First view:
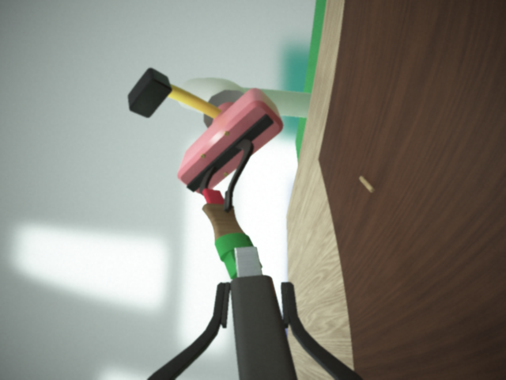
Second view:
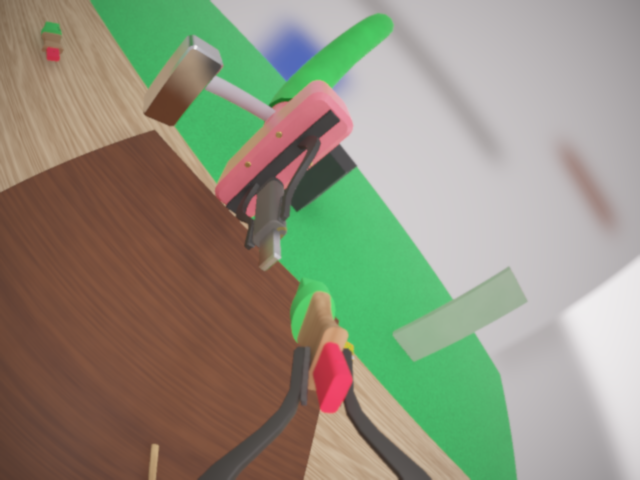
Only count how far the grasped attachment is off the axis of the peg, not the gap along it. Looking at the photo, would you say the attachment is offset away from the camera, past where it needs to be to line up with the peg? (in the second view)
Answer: Yes

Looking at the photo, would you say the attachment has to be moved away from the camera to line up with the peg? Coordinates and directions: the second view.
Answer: No

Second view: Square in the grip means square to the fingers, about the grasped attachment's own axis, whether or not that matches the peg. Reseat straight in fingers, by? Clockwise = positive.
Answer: -18.1°

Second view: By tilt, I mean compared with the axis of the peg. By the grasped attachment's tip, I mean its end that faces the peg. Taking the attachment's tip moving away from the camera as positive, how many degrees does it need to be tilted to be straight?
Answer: -21.6°

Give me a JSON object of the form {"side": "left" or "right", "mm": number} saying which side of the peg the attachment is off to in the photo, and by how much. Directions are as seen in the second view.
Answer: {"side": "right", "mm": 16.4}

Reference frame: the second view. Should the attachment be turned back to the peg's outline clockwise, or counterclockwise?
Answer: clockwise
